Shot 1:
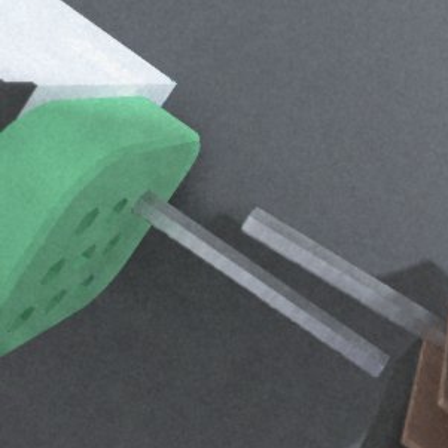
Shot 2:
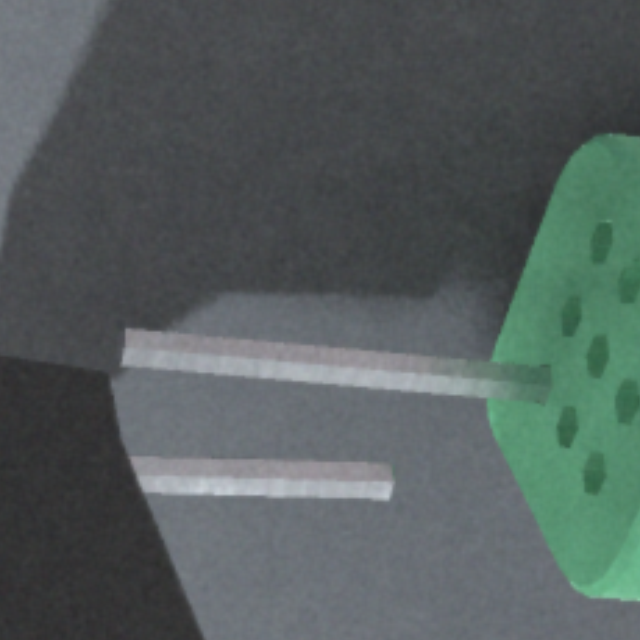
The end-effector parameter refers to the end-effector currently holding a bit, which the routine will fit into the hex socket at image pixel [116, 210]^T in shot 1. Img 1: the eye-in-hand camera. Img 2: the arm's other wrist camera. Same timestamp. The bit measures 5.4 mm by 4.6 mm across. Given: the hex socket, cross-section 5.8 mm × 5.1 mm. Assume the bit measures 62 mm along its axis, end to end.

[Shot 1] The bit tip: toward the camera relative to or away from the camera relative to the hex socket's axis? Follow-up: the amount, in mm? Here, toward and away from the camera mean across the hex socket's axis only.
Toward, 2.7 mm
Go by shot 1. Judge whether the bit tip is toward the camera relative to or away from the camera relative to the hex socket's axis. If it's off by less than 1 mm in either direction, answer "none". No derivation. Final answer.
Toward
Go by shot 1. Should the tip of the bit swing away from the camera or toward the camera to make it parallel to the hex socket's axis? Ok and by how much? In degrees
Toward, 2°
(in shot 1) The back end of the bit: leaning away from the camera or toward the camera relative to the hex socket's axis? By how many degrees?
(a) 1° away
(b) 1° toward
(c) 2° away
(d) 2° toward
d
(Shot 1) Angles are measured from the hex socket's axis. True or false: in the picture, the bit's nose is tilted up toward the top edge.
False
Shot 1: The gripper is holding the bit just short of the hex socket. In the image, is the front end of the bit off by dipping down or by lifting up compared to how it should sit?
down
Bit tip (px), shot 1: (248, 218)
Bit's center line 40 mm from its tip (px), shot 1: (440, 334)
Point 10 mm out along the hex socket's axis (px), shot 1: (165, 244)
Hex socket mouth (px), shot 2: (567, 426)
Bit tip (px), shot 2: (389, 480)
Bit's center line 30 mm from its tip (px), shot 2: (158, 474)
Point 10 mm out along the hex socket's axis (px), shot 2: (488, 419)
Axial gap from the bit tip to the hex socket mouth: 18.7 mm
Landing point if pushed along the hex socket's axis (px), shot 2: (530, 492)
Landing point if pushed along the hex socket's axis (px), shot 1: (157, 155)
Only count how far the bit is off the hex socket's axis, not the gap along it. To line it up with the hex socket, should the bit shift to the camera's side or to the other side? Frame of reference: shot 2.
the camera's side
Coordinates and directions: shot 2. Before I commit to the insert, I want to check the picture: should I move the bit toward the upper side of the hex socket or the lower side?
Move it toward the upper side in the picture.
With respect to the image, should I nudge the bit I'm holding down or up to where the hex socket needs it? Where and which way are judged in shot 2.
up
